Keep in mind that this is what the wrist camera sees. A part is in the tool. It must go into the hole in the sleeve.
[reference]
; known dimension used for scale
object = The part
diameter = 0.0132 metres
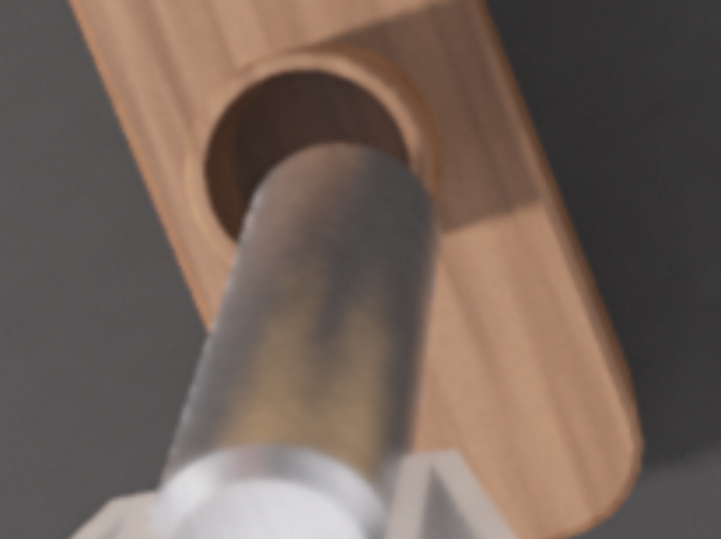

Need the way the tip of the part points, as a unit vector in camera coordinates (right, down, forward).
[-0.01, -0.42, 0.91]

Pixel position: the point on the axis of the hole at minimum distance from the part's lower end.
(295, 181)

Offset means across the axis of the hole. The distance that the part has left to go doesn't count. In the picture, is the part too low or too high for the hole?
It's too low in the picture.

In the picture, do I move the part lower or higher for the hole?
Move it higher in the picture.

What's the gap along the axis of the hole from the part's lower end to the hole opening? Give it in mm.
Unclear from nearly end-on: about 1 to 19 mm. A look from the side would settle it.

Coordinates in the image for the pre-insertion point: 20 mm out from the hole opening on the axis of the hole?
(273, 196)

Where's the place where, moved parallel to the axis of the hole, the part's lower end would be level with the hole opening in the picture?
(356, 216)

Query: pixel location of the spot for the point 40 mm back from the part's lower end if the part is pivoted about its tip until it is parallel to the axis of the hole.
(276, 302)

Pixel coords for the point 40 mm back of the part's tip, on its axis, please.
(284, 504)

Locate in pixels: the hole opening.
(307, 172)

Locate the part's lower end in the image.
(346, 227)

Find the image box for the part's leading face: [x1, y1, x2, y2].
[270, 156, 422, 296]

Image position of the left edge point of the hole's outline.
(203, 172)

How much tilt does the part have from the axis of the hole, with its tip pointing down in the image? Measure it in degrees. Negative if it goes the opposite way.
-16
